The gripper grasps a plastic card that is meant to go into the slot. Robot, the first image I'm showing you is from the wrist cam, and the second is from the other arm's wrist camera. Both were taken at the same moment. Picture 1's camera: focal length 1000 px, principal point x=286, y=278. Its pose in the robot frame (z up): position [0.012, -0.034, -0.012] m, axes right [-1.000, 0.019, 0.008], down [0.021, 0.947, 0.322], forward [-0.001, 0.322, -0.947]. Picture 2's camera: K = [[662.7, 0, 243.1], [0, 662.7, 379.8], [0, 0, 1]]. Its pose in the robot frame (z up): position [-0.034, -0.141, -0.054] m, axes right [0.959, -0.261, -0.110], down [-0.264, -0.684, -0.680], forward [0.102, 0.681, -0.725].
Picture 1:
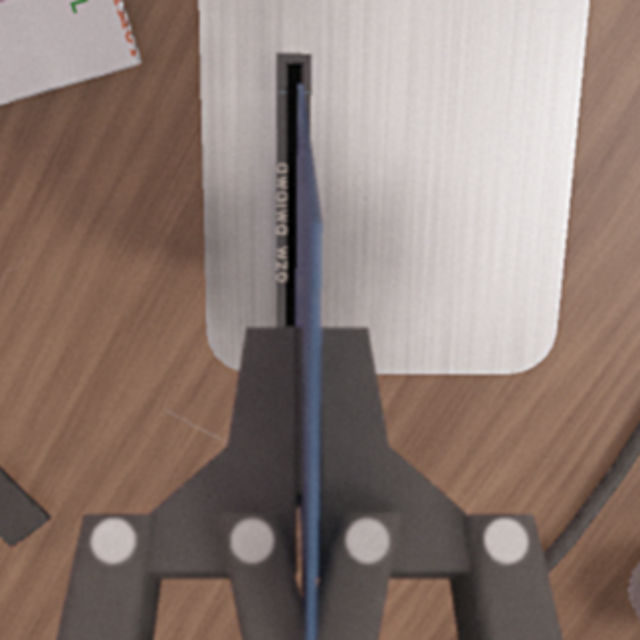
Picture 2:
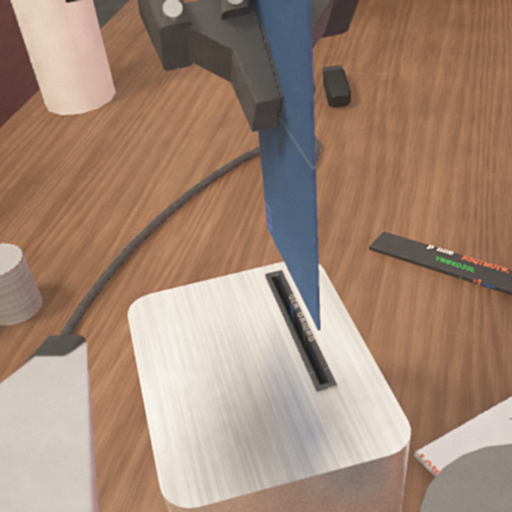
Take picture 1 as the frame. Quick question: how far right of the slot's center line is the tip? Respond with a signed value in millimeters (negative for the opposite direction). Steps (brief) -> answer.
Tip at x=299, y=239, slot at x=293, y=209
Gap along the axis ≈ 20.5 mm
Pushed straight in, it lands at x=297, y=209
Its miss has a component of 4.1 px right
Scale that way ≈ 5.1 px/mm
Offset = 4.1 / 5.1 = 0.8 mm
Answer: 0.8

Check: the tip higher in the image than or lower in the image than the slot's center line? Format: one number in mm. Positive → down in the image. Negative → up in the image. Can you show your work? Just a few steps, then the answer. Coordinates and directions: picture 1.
Tip at x=299, y=239, slot at x=293, y=209
Gap along the axis ≈ 20.5 mm
Pushed straight in, it lands at x=297, y=209
Its miss has a component of 0.0 px down in the image
Scale that way ≈ 4.96 px/mm
Offset = 0.0 / 4.96 = 0.0 mm
Answer: 0.0
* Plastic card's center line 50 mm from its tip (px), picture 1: x=305, y=349
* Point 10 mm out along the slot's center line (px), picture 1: x=294, y=223
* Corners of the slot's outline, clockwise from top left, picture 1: x=286, y=64, x=301, y=64, x=299, y=341, x=285, y=341
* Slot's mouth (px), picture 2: x=297, y=323
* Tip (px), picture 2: x=291, y=275
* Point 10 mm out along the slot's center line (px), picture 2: x=295, y=300
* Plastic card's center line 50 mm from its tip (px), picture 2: x=281, y=117
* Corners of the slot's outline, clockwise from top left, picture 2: x=270, y=275, x=278, y=273, x=329, y=381, x=320, y=383
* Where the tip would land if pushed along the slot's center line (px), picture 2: x=295, y=324
